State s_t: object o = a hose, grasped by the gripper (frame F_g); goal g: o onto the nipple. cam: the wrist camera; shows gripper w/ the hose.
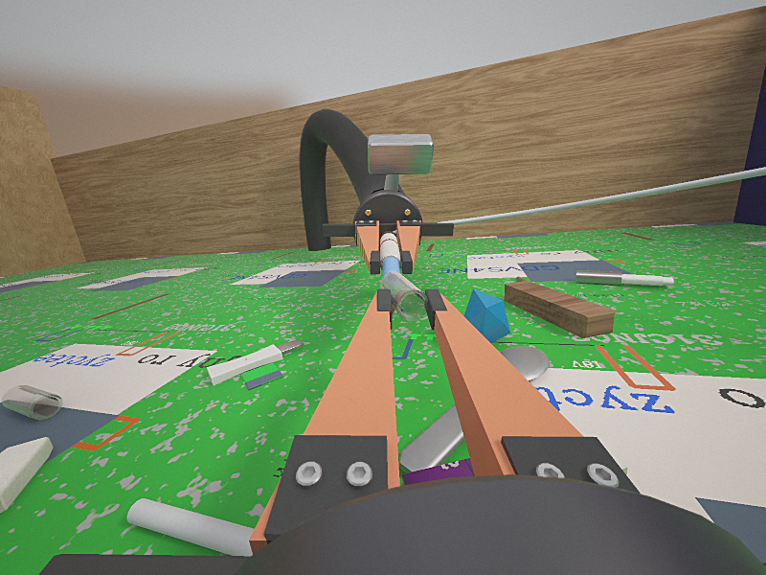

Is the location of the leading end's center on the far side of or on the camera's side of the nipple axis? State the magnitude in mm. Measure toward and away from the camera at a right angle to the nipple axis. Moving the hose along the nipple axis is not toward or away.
far side, 0.1 mm
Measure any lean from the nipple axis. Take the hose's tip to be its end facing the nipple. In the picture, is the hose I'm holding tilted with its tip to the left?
Yes
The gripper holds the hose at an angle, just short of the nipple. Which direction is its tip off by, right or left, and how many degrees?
Left, 13 degrees
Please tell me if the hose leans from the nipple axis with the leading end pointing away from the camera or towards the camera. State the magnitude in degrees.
away, 6°
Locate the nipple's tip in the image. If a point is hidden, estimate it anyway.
(392, 278)
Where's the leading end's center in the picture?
(392, 284)
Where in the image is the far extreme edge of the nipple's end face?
(392, 285)
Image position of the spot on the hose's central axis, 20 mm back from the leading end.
(403, 295)
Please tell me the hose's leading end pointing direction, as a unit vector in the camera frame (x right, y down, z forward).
[-0.19, -0.26, 0.95]
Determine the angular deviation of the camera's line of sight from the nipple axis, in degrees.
22°
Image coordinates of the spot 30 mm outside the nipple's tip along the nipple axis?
(394, 303)
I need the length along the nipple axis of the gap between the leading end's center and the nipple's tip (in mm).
7.8 mm
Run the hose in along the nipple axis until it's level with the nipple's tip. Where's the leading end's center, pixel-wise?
(392, 278)
